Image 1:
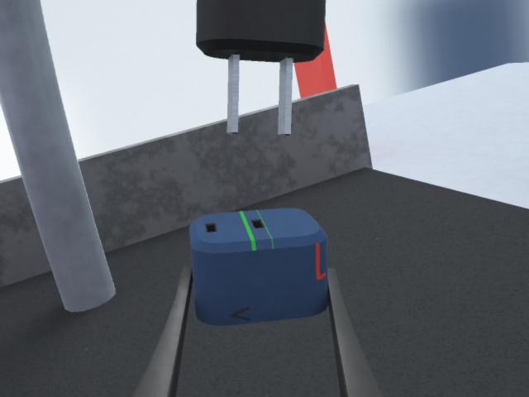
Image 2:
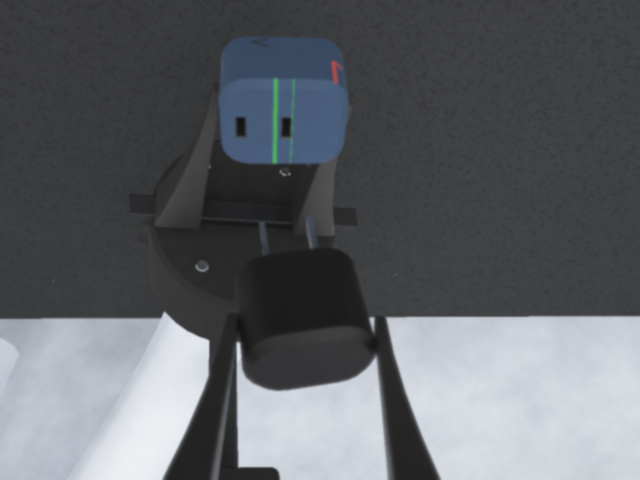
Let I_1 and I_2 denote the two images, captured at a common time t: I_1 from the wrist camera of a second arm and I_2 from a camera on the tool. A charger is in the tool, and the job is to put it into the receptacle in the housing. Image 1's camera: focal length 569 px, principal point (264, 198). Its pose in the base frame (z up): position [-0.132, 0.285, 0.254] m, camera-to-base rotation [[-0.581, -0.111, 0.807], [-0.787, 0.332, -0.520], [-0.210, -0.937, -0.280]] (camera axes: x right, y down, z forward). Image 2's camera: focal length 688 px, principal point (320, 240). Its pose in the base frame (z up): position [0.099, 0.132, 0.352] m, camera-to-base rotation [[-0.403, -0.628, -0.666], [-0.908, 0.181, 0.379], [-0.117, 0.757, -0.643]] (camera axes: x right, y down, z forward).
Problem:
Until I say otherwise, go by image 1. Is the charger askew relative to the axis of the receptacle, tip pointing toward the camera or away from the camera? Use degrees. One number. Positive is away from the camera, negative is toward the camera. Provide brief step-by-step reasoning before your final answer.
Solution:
If it were straight, the charger would be seen about 82° from end-on
It's seen about 91° from end-on
Its back end leans 91 - 82 = 9° away from the camera, so its tip points toward the camera
=> -9
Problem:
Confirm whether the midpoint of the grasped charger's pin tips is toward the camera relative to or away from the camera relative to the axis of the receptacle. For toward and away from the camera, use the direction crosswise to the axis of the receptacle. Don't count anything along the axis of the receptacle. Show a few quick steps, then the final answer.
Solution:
Image 1: tip at (258, 135), receptacle at (234, 225)
Image 2: tip at (285, 226), receptacle at (263, 128)
Let g be the gap along the axis, d the offset away from image 1's camera, and s the offset to the right in image 1
s ≈ 7.2 mm
In image 1 it looks 21.2 mm out along the axis: 0.96 g + 0.3 d - 0.01 s = 21.2
In image 2 it looks 26.5 mm out along the axis: 0.65 g - 0.75 d + 0.09 s = 26.5
Solving: g = 25.9 mm, d = -12.0 mm
=> Toward
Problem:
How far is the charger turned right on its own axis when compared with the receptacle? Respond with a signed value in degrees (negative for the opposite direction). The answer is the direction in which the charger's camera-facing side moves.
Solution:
5
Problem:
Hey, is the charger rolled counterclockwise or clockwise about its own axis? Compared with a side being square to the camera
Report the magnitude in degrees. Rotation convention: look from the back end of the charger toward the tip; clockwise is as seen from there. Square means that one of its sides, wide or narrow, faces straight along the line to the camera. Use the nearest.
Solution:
Counterclockwise, 13°
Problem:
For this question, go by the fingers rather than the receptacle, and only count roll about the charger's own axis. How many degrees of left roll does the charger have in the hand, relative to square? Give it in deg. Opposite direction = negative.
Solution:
-4
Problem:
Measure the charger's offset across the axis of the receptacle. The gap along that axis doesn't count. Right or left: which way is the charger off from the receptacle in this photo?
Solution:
It's off to the right.
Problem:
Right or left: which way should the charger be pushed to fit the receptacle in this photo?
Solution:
It should be pushed to the left.
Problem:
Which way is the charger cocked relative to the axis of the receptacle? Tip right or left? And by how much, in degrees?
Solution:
Left, 4°
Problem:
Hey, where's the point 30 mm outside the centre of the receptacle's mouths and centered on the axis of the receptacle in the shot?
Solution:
(228, 114)
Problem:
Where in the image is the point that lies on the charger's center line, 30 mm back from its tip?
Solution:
(261, 6)
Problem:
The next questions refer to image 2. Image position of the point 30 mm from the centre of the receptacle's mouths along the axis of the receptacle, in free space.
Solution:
(264, 206)
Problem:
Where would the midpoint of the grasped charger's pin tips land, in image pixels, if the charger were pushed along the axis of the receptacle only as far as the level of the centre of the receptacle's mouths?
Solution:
(283, 161)
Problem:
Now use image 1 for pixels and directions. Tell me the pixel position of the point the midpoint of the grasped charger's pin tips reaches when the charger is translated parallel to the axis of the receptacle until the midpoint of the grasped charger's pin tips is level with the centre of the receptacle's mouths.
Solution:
(262, 238)
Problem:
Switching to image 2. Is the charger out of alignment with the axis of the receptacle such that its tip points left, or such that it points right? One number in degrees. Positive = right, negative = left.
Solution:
-5
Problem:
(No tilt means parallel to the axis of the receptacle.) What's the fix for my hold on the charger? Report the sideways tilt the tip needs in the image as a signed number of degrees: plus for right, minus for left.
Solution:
5°
